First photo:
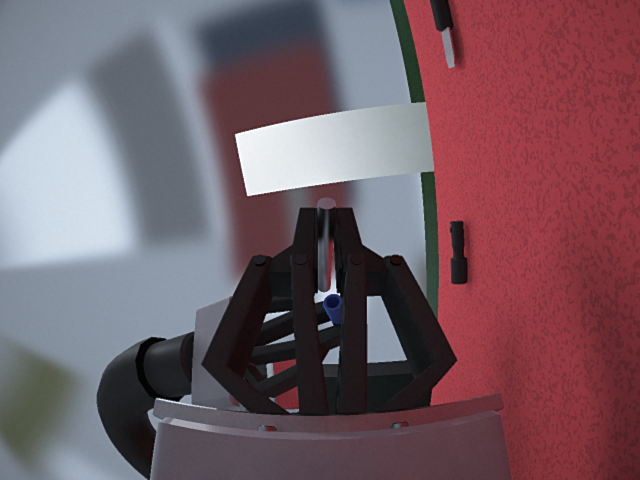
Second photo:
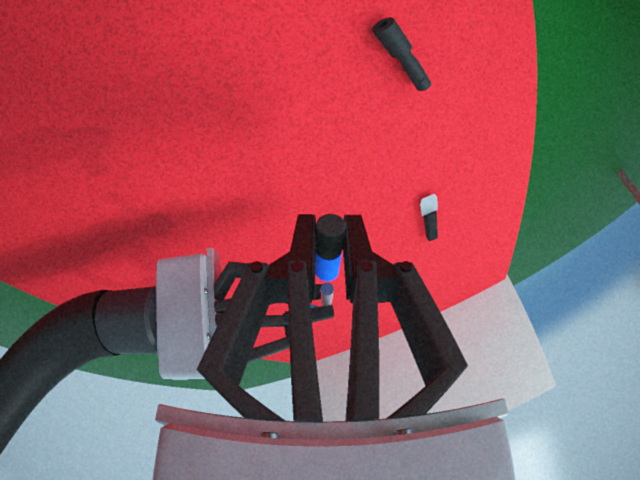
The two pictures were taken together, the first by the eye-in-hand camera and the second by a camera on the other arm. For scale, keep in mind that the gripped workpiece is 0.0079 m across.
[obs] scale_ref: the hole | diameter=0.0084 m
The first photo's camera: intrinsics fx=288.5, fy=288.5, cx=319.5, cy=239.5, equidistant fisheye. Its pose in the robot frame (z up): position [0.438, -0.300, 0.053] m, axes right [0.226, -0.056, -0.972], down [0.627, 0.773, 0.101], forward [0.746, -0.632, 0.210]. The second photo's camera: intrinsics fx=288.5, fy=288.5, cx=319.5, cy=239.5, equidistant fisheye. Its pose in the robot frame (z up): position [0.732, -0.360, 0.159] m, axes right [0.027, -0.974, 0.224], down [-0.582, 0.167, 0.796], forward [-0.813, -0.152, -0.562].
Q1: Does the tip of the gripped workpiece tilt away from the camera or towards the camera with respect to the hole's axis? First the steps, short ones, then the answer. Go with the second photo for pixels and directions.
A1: Tip at (327, 288)
50 mm back along its center line: (326, 302)
If it were straight, that would be at (324, 318)
The difference has a component of 15.6 px away from the camera
At about 1.23 px/mm, that's 15.6 / 1.23 = 12.7 mm
Its back end leans asin(12.7 / 50) = 15° that way, so its tip points towards the camera
So: Towards
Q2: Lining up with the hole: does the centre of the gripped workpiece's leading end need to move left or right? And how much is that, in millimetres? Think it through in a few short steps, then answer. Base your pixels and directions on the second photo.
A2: Tip at (327, 288), hole at (326, 271)
Gap along the axis ≈ 18.6 mm
Pushed straight in, it lands at (329, 273)
Its miss has a component of 2.4 px right
Scale that way ≈ 1.88 px/mm
Offset = 2.4 / 1.88 = 1.3 mm
So: Left, 1.3 mm
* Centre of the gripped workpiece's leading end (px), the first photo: (323, 286)
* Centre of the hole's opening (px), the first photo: (332, 302)
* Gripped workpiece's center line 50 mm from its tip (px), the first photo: (326, 222)
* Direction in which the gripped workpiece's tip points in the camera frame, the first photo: [-0.01, 0.70, 0.72]
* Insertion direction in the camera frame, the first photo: [0.23, 0.63, 0.74]
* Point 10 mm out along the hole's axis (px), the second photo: (326, 280)
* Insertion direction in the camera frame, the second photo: [0.03, -0.59, -0.81]
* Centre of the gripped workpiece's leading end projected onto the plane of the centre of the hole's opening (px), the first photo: (330, 301)
